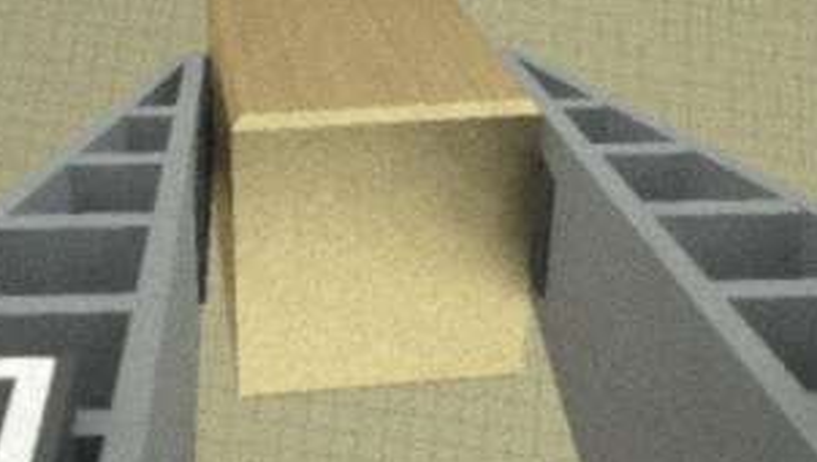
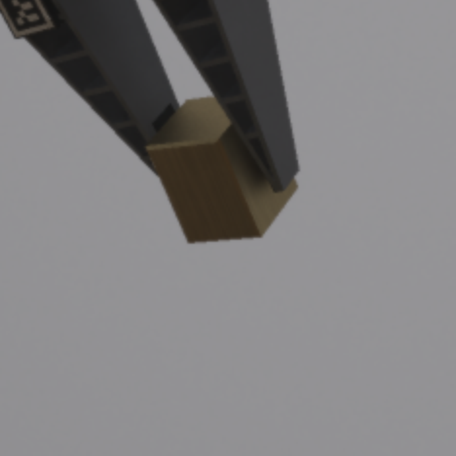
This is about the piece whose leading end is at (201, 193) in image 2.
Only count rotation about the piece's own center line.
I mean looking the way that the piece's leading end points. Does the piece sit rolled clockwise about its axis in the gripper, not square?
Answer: No

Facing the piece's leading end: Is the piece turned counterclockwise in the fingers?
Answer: No

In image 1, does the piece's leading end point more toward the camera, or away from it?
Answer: Away

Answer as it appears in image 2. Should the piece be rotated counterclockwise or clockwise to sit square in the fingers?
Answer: Counterclockwise

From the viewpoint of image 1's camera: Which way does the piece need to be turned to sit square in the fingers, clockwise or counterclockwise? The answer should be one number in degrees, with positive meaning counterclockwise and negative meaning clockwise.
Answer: -5
